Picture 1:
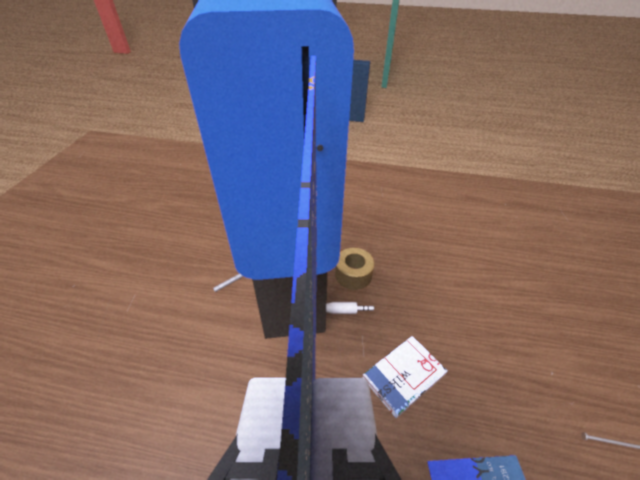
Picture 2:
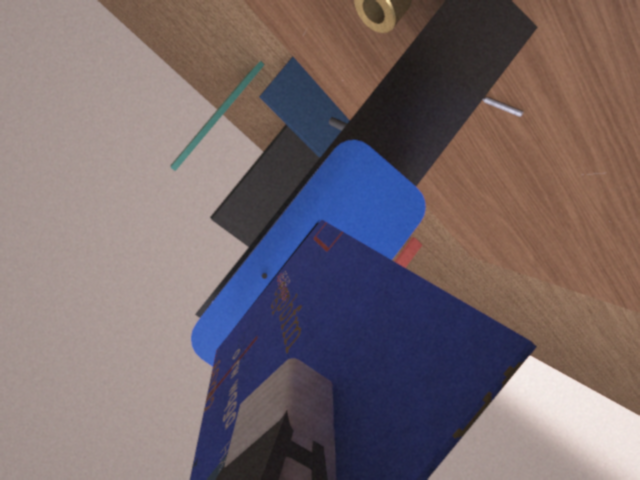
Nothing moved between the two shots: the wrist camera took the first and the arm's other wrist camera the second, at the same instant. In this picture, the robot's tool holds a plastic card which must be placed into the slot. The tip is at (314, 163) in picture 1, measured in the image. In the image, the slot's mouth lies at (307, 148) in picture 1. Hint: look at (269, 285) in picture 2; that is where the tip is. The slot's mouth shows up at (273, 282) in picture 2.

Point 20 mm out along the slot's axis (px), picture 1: (314, 188)
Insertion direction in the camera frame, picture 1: [-0.12, -0.71, 0.70]
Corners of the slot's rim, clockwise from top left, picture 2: (318, 219), (322, 223), (225, 346), (221, 343)
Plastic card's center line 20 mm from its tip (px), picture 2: (273, 307)
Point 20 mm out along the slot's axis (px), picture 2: (274, 292)
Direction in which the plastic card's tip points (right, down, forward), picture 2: [-0.19, -0.17, 0.97]
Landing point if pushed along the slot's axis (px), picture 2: (269, 281)
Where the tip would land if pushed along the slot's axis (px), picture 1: (311, 146)
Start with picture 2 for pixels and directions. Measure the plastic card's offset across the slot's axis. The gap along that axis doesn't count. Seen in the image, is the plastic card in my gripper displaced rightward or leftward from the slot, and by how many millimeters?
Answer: Leftward, 1.2 mm
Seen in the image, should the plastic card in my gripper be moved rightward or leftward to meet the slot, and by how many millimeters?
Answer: Rightward, 1.2 mm
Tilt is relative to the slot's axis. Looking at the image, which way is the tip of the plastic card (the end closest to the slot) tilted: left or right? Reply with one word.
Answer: left
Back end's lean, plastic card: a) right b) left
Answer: a
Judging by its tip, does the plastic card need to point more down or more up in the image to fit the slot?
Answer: down
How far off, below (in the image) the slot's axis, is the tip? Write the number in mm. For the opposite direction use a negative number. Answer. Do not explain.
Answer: -0.4
